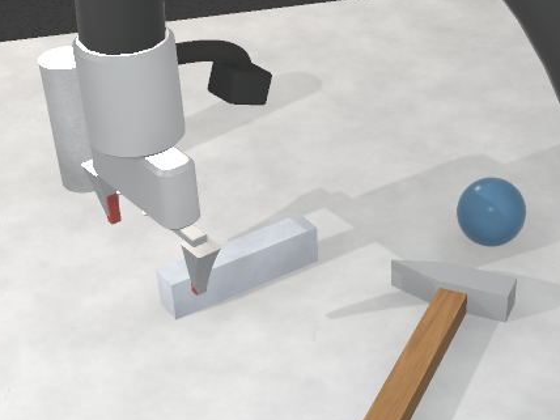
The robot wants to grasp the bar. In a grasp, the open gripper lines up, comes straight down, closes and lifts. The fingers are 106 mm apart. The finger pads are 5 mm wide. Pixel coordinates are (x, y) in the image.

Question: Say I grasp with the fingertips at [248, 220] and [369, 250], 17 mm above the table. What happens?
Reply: It slips out as the fingers close.
